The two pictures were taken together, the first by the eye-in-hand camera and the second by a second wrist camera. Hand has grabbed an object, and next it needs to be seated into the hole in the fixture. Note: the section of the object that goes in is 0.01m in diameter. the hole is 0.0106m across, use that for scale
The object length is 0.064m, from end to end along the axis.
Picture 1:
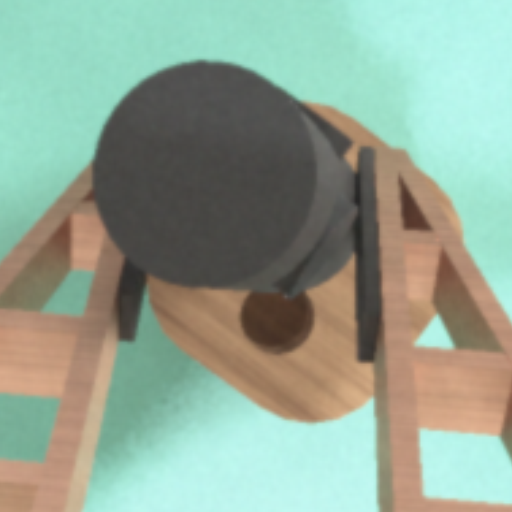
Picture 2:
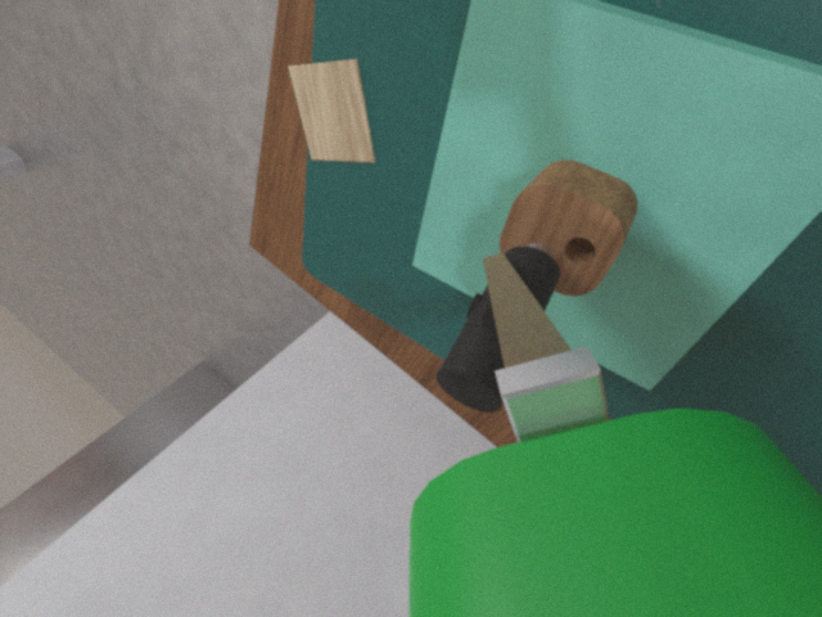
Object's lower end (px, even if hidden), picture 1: (294, 216)
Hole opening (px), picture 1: (277, 317)
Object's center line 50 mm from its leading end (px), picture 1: (229, 186)
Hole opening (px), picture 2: (579, 251)
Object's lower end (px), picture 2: (539, 252)
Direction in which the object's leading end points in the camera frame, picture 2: [0.48, -0.73, 0.49]
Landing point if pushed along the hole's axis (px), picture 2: (540, 250)
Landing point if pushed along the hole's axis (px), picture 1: (292, 216)

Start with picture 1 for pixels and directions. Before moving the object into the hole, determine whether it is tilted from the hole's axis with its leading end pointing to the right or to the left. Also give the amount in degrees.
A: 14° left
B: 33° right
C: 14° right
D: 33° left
C

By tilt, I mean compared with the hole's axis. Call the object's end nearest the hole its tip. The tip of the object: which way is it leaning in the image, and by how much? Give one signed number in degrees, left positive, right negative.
-14°

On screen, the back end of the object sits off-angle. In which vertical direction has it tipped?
Up

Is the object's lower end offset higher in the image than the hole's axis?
Yes

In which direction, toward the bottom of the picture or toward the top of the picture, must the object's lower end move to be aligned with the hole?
Down
